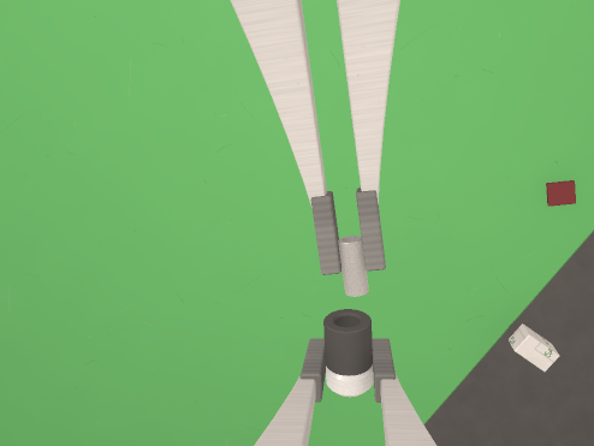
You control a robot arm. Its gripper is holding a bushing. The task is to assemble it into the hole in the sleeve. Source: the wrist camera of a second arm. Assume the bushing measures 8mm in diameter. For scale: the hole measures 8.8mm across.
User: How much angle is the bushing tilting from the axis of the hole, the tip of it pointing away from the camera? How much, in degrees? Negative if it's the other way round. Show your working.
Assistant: Tip at (357, 291)
10 mm back along its center line: (353, 262)
If it were straight, that would be at (355, 262)
The difference has a component of 0.0 px toward the camera
At about 1.08 px/mm, that's 0.0 / 1.08 = 0.0 mm
Its rear end leans asin(0.0 / 10) = 0° that way
=> 0

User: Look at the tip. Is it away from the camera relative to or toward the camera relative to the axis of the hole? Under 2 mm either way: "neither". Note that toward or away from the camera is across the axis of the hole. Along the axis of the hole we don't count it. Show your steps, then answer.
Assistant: Tip at (357, 291), hole at (347, 319)
Gap along the axis ≈ 11.4 mm
Pushed straight in, it lands at (358, 323)
Its miss has a component of 4.1 px toward the camera
Scale that way ≈ 1.46 px/mm
Offset = 4.1 / 1.46 = 2.8 mm
=> Toward

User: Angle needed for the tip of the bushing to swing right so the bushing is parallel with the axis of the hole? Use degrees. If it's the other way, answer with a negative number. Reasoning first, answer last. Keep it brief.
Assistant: Tip at (357, 291)
10 mm back along its center line: (353, 262)
If it were straight, that would be at (355, 262)
The difference has a component of 2.7 px left
At about 3.0 px/mm, that's 2.7 / 3.0 = 0.9 mm
Its rear end leans asin(0.9 / 10) = 5° that way, so its tip points right
=> -5

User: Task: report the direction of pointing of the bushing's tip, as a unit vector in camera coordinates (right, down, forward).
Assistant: [0.13, 0.99, 0.10]

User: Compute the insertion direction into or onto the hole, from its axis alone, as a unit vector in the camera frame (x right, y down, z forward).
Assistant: [0.04, 0.99, 0.10]

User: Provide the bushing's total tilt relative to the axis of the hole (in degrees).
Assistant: 5
